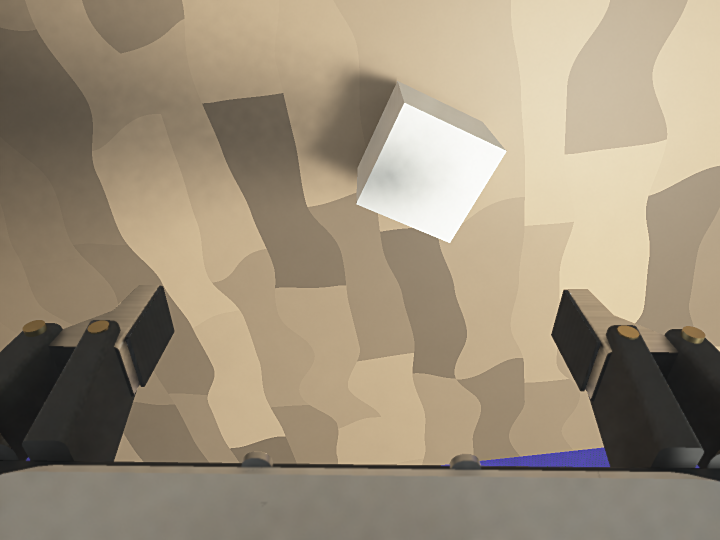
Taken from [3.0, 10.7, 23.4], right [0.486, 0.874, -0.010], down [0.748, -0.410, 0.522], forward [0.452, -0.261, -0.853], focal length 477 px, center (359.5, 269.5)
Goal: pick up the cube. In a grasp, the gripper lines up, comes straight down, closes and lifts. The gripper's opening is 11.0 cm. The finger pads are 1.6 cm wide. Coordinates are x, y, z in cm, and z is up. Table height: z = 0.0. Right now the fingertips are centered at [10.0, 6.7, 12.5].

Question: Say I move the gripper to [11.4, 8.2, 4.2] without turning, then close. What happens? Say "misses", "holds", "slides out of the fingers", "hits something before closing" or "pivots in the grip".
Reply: holds

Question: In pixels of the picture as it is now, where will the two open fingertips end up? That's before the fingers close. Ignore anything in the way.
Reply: [282, 206] and [533, 208]

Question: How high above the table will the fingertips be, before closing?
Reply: 4.2 cm

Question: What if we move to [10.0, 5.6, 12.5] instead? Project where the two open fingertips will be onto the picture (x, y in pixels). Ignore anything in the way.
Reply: [140, 323] and [519, 327]

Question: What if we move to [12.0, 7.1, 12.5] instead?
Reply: [224, 351] and [590, 354]
